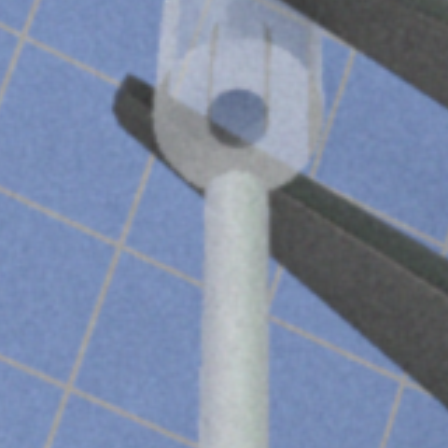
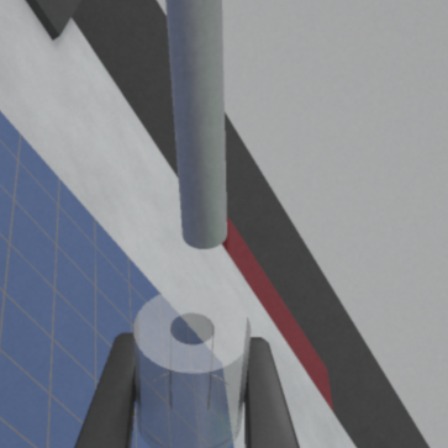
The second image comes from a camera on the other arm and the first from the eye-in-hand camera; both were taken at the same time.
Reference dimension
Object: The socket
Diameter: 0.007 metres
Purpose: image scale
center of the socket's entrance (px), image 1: (238, 118)
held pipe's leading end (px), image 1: (236, 198)
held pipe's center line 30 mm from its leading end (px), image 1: (234, 386)
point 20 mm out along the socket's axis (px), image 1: (234, 213)
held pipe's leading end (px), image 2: (204, 233)
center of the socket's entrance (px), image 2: (192, 328)
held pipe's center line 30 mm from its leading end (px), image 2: (196, 52)
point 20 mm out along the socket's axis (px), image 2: (195, 233)
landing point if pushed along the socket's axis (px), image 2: (200, 326)
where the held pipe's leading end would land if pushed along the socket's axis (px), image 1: (239, 106)
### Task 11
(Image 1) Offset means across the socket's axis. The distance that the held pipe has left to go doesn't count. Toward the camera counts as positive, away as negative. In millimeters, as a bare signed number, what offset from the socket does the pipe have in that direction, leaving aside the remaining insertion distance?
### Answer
1
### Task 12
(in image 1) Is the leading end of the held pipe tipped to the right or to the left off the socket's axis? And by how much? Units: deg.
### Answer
left, 1°
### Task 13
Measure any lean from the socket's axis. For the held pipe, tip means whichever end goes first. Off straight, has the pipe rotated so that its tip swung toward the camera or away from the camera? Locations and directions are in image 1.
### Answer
Toward the camera
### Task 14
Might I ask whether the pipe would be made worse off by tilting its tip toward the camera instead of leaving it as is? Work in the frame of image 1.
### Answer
Yes
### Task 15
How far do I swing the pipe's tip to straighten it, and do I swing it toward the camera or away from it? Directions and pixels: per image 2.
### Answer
3°, toward the camera
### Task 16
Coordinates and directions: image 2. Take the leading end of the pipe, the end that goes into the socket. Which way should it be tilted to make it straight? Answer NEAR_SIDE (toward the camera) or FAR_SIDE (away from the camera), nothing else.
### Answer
NEAR_SIDE
